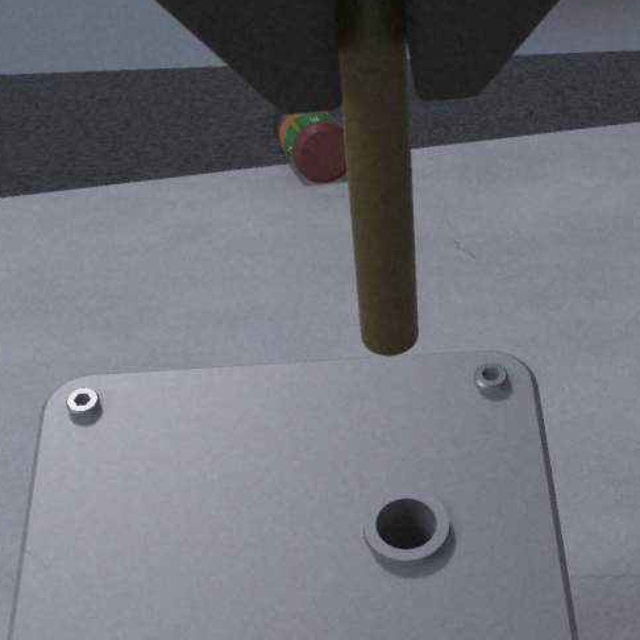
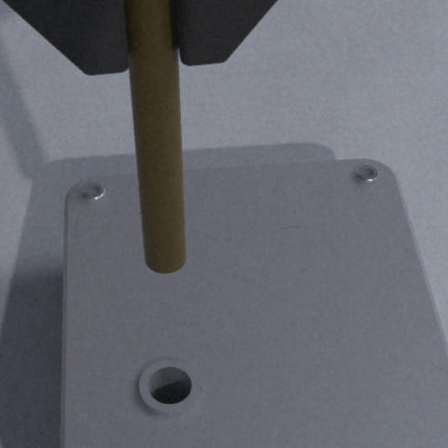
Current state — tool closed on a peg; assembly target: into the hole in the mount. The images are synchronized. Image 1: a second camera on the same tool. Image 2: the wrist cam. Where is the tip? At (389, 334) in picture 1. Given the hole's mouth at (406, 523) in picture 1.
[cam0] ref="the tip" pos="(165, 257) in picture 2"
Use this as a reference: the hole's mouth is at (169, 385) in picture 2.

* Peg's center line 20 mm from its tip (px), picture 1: (379, 175)
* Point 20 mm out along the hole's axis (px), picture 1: (399, 406)
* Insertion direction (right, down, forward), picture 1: [0.08, 0.70, 0.71]
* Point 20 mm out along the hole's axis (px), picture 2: (164, 303)
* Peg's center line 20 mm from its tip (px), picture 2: (158, 145)
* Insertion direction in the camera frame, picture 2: [0.08, 0.70, 0.71]
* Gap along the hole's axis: 30.2 mm
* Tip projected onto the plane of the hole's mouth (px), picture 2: (173, 388)
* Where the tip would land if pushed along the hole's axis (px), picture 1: (401, 519)
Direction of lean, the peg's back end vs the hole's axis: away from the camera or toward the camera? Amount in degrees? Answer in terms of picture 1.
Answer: 0°
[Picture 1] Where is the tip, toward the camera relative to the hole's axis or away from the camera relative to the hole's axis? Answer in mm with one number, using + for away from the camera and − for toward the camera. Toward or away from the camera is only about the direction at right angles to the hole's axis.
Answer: +0.5
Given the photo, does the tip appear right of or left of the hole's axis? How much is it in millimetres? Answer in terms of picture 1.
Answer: Left, 0.5 mm
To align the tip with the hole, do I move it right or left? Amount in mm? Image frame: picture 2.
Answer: Left, 0.5 mm
